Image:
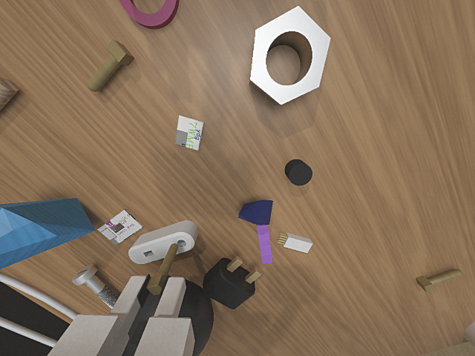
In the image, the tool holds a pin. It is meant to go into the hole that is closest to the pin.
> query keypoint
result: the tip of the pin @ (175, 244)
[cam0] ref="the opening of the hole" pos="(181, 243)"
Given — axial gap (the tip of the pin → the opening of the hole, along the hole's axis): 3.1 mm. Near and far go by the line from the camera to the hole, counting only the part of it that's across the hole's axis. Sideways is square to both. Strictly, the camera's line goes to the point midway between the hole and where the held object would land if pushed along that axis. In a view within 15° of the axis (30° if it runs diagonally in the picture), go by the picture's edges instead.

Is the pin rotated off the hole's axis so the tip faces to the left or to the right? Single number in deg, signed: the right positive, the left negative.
-3
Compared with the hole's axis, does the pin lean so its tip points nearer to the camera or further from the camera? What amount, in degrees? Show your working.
If it were straight, the pin would be seen about 45° from end-on
It's seen about 53° from end-on
Its back end leans 53 - 45 = 8° further from the camera, so its tip points nearer to the camera
Answer: 8 degrees nearer
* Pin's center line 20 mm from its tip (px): (165, 267)
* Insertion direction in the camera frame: [0.02, -0.37, 0.93]
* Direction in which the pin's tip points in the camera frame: [0.04, -0.49, 0.87]
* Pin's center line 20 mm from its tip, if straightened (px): (165, 264)
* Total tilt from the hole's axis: 8 degrees
